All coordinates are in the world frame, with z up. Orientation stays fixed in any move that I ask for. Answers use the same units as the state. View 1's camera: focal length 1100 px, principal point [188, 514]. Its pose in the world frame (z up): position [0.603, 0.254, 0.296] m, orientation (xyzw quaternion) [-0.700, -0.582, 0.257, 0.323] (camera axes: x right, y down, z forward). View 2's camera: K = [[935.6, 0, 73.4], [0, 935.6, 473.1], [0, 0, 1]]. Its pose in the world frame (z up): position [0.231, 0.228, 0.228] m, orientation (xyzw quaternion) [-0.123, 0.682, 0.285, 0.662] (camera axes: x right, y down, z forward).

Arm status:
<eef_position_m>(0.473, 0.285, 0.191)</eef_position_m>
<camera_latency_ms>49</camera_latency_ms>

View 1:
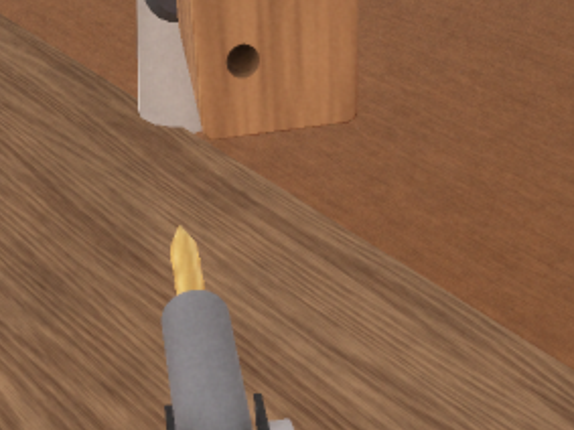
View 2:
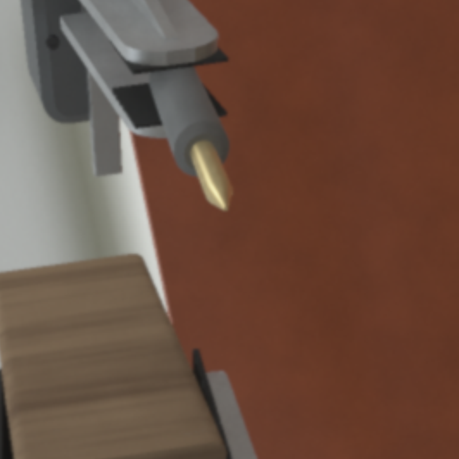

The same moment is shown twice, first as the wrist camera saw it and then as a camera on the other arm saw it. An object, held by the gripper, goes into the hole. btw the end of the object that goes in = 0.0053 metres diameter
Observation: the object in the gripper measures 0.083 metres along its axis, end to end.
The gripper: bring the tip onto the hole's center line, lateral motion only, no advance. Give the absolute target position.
(0.474, 0.296, 0.223)
